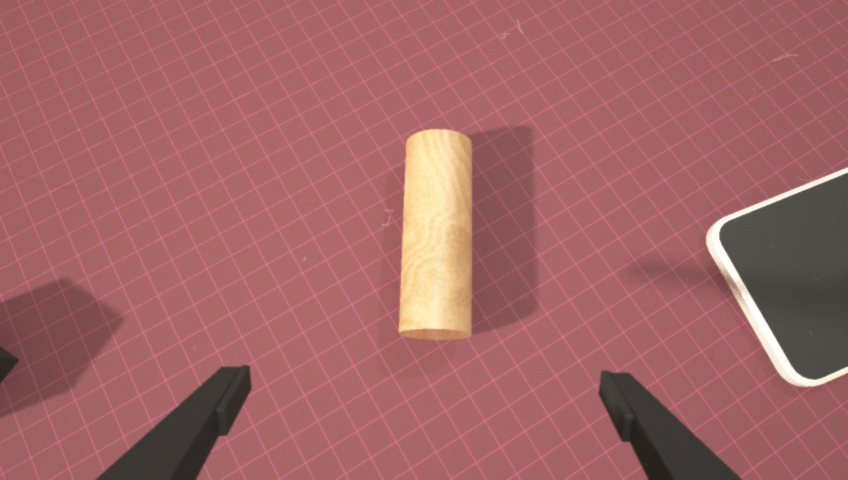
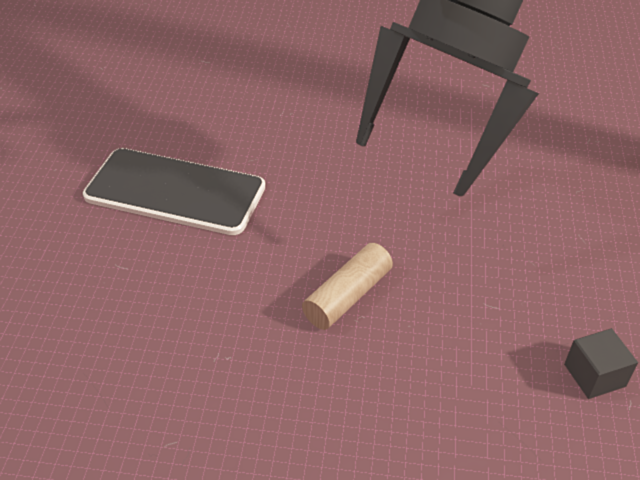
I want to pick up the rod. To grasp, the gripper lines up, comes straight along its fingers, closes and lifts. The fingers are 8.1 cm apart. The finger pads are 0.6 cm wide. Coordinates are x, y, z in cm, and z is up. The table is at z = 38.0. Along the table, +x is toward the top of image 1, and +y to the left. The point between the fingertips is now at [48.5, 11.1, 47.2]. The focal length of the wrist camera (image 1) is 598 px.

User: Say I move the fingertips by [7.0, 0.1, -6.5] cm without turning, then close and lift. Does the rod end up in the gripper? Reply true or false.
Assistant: false
